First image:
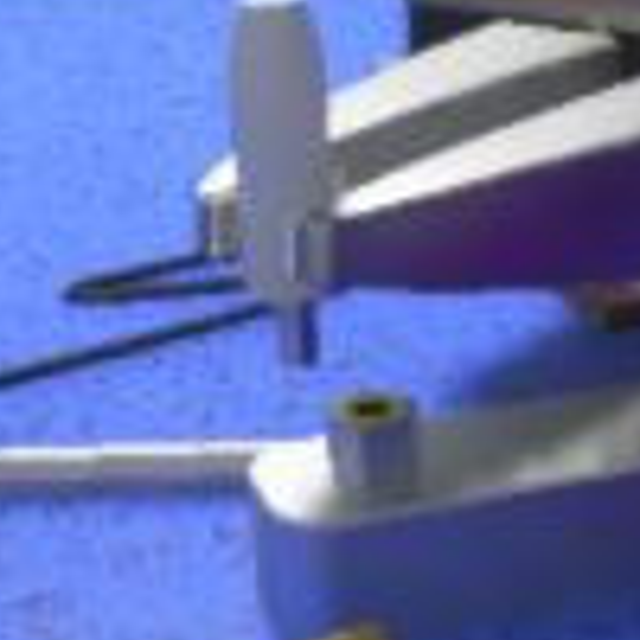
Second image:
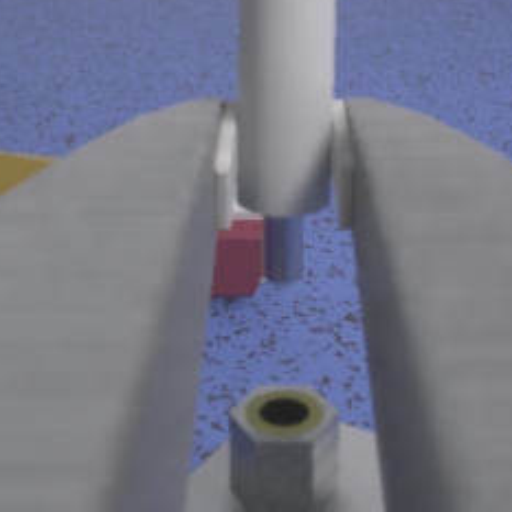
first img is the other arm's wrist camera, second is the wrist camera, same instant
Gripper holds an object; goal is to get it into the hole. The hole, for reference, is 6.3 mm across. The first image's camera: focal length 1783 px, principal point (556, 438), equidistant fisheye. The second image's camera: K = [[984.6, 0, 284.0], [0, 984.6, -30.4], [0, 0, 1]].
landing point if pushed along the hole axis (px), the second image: (281, 355)
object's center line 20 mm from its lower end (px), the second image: (284, 133)

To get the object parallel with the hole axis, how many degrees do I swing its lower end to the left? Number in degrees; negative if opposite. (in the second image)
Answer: -1

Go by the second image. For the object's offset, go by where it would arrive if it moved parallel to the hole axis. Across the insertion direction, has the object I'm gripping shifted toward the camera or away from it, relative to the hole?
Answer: It has shifted away from the camera.

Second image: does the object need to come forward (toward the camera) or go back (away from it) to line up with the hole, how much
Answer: forward, 13.2 mm
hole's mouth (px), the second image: (284, 412)
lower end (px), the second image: (281, 279)
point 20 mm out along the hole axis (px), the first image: (364, 270)
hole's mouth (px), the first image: (371, 407)
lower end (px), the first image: (301, 365)
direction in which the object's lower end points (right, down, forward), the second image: [-0.02, 0.99, 0.12]
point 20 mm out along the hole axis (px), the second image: (284, 254)
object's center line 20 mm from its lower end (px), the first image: (288, 219)
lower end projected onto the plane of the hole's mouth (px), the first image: (306, 440)
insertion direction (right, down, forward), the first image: [0.01, 0.91, 0.41]
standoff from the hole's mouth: 10.8 mm
